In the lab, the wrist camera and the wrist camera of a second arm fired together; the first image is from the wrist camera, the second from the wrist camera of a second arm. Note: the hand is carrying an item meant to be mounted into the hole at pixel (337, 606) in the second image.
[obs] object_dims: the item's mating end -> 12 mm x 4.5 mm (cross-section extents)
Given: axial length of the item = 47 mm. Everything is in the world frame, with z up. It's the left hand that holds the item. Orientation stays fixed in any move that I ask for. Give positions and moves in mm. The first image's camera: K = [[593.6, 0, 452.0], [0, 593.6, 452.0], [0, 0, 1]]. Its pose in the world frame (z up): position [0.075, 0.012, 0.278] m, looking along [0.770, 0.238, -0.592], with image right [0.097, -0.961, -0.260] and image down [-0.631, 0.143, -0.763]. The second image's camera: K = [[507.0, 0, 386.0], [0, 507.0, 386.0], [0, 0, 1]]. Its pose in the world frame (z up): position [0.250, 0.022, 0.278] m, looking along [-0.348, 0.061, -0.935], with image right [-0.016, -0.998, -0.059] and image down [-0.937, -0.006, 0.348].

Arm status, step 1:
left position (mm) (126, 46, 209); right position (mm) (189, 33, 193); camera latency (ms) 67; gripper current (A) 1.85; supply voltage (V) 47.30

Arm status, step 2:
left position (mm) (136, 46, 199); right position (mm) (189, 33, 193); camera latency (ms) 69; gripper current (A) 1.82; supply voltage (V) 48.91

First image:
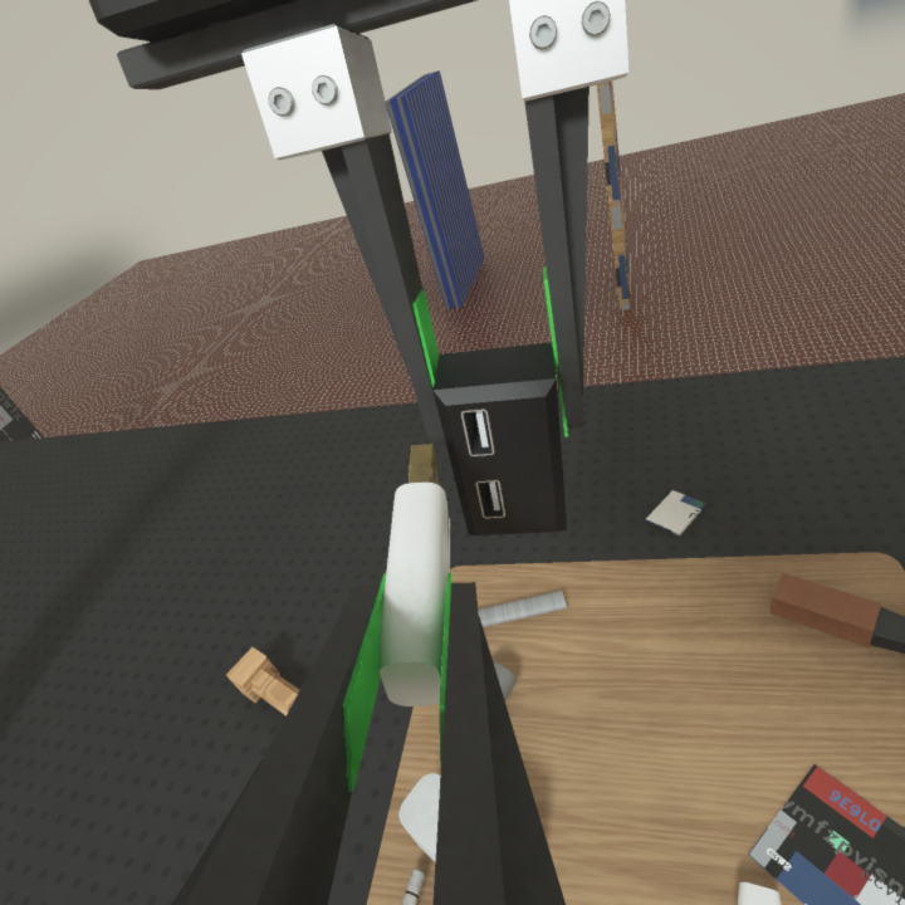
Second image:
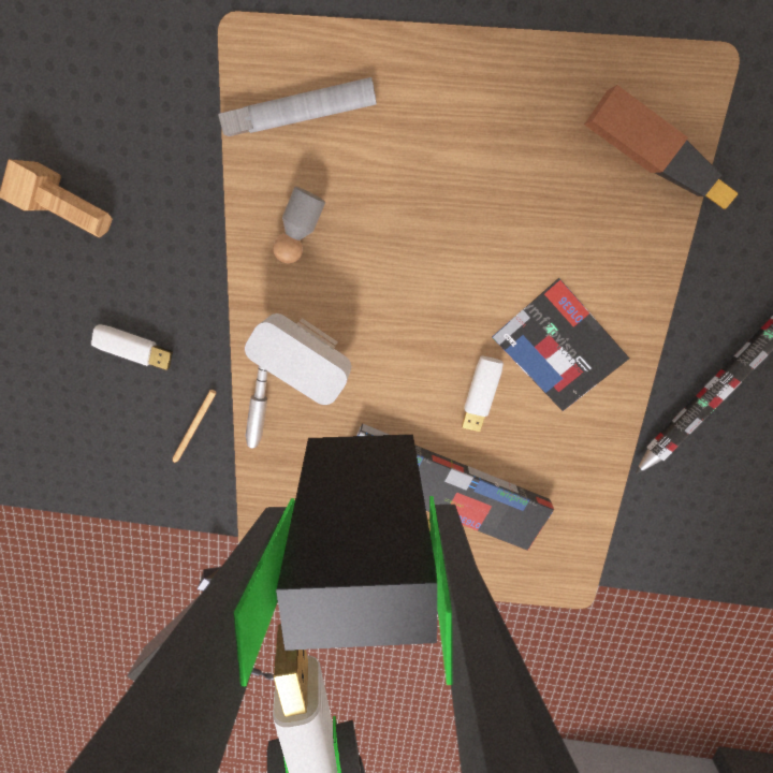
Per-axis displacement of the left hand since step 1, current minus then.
(10, 0, -10)
